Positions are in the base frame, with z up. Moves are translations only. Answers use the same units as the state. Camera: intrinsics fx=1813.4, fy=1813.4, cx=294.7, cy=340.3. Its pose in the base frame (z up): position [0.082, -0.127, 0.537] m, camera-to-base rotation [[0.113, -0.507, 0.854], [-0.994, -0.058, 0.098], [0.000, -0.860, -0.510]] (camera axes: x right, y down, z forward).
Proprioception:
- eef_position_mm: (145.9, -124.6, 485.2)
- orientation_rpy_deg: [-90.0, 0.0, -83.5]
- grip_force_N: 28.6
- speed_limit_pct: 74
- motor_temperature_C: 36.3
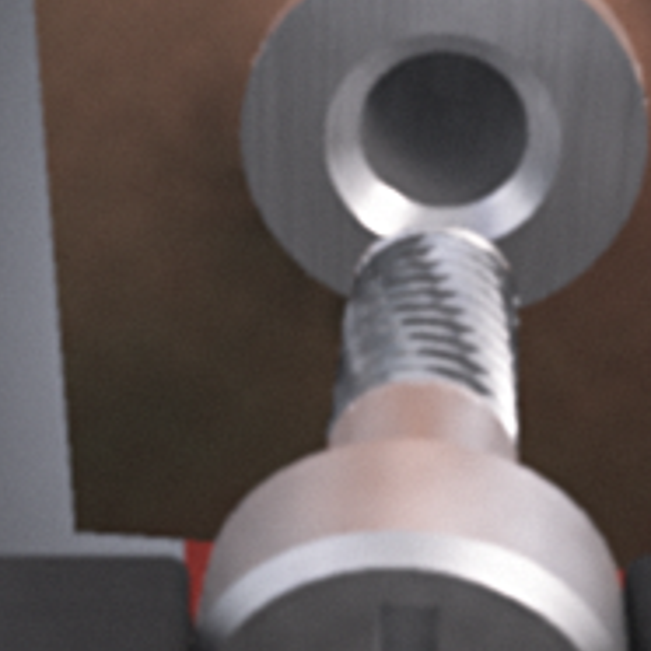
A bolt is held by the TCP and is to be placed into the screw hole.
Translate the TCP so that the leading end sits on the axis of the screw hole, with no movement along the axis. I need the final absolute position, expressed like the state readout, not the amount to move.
(145.9, -124.5, 490.5)
